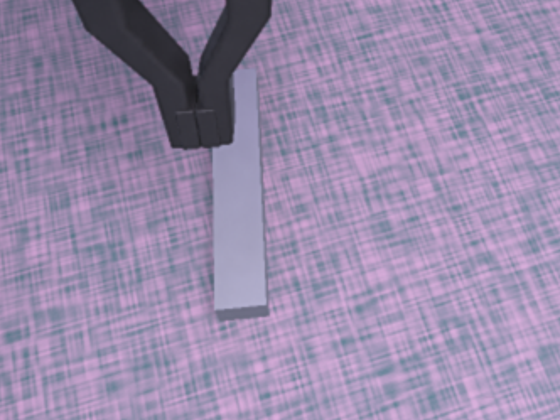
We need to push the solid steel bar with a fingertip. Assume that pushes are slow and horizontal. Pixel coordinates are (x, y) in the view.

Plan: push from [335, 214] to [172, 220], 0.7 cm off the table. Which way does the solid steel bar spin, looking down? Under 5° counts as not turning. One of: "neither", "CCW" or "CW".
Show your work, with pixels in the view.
In the view, it goes mostly left.
The center of mass is at [238, 186].
The push's line passes below the center of mass.
Pushing left, below the center of mass, turns it clockwise.
Answer: CW
